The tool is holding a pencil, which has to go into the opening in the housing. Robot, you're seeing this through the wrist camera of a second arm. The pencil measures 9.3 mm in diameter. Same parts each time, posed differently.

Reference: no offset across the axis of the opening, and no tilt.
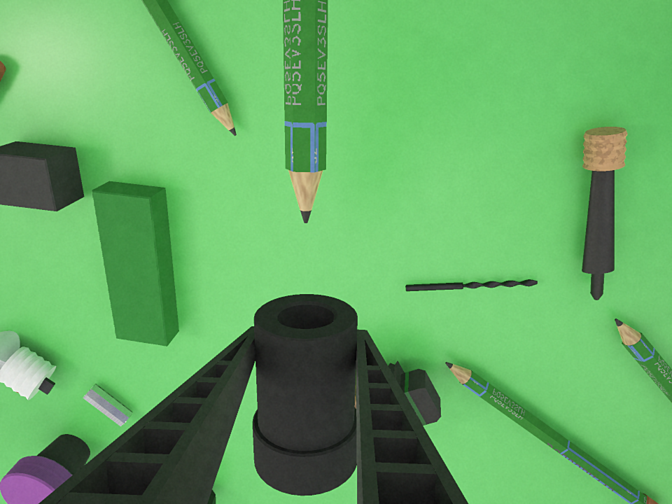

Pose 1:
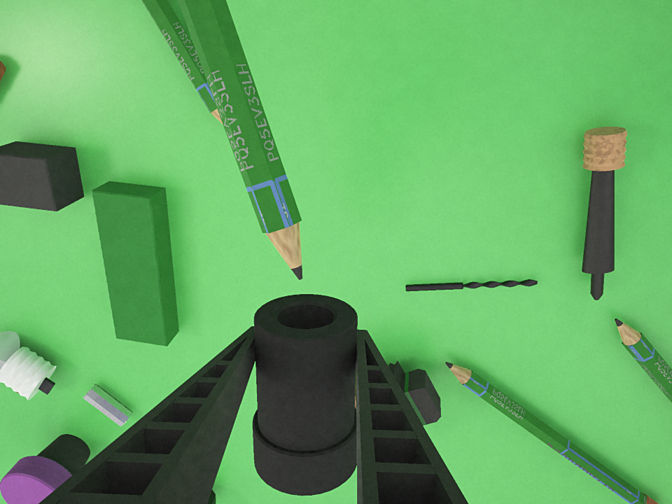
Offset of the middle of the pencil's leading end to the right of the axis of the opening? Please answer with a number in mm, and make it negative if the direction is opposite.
-1.2

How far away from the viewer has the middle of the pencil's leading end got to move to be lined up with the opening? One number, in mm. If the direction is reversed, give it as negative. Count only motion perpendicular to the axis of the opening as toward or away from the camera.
8.8

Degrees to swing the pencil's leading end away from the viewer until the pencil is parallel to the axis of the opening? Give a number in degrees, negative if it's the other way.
8
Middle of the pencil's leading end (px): [300, 279]

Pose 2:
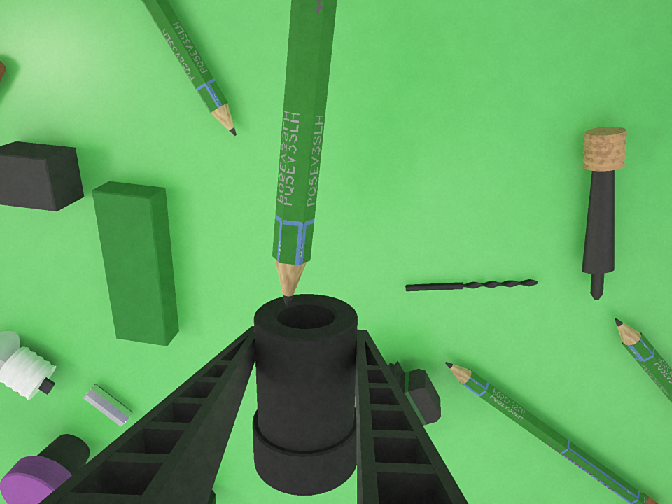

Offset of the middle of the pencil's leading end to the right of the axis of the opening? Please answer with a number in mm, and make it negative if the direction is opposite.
-4.7

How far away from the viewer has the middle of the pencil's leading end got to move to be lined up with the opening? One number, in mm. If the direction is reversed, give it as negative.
-0.6

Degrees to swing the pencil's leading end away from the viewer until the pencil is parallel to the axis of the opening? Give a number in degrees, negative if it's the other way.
-1
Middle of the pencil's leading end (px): [287, 305]

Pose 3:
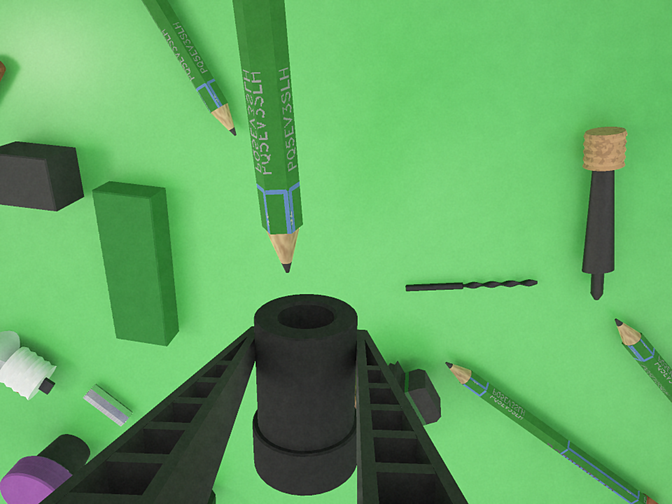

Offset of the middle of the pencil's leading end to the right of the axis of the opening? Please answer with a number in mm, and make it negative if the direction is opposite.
-4.4

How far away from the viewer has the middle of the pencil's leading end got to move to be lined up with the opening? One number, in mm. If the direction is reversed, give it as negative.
1.5

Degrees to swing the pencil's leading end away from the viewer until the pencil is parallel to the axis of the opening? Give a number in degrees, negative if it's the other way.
-12
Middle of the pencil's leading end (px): [287, 272]
